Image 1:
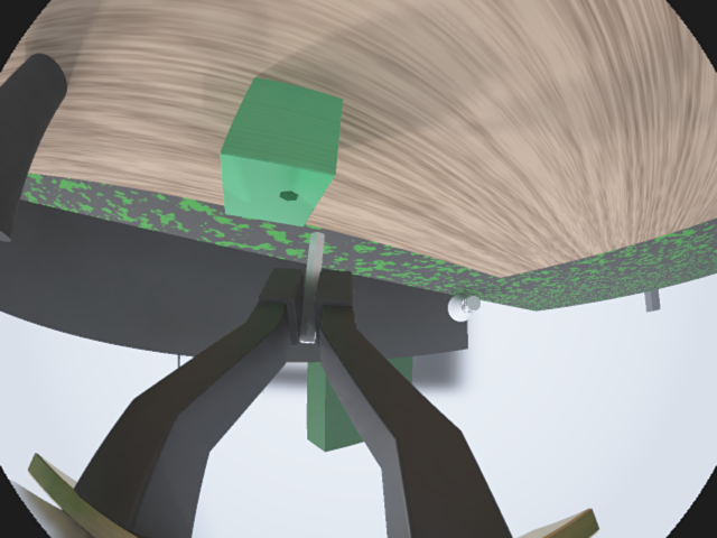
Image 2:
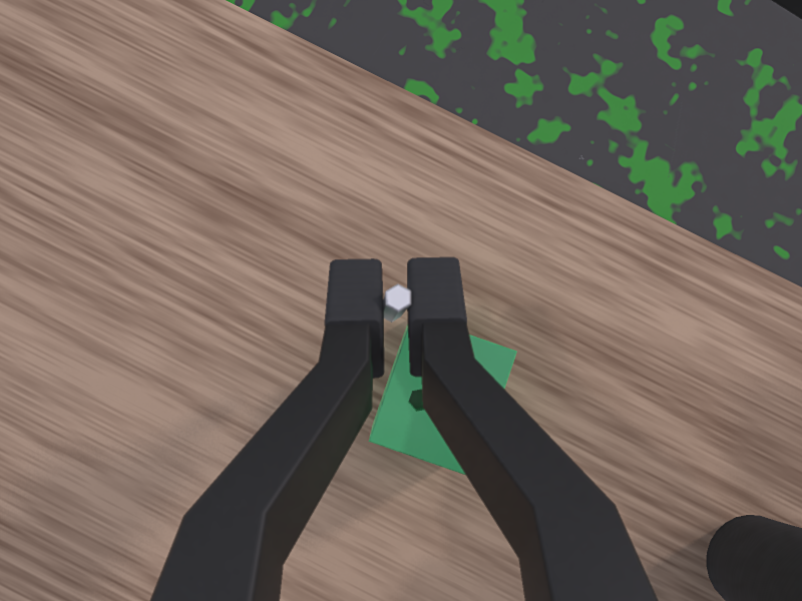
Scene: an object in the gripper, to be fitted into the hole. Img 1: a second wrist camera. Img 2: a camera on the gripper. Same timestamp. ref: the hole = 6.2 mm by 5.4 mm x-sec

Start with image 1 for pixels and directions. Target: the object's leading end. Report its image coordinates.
(318, 234)
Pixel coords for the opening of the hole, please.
(289, 196)
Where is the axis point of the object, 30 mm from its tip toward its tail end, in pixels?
(309, 318)
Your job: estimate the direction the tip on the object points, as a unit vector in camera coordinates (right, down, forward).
[0.07, -0.97, 0.23]
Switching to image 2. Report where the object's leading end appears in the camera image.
(391, 311)
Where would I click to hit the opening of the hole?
(420, 400)
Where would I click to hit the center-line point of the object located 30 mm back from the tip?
(396, 301)
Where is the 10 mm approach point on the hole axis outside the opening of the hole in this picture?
(421, 403)
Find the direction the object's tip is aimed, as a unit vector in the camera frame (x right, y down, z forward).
[-0.05, 0.09, 0.99]
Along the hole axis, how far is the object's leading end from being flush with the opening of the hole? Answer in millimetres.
2 mm
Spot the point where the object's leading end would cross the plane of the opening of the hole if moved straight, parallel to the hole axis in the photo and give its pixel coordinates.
(391, 312)
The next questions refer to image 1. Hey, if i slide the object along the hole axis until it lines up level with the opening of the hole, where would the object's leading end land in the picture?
(318, 228)
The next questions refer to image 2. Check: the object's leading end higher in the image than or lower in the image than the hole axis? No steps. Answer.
Higher
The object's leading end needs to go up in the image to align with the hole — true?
No
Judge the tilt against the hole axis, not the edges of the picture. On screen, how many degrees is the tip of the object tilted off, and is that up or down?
2°, down
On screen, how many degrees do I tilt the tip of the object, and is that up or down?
2°, up
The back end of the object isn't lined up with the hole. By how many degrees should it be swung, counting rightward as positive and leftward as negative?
-2°
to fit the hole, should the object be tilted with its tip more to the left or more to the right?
right
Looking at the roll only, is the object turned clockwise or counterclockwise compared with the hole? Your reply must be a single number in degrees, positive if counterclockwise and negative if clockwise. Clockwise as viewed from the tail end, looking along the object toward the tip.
20
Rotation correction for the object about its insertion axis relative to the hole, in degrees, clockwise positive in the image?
+20
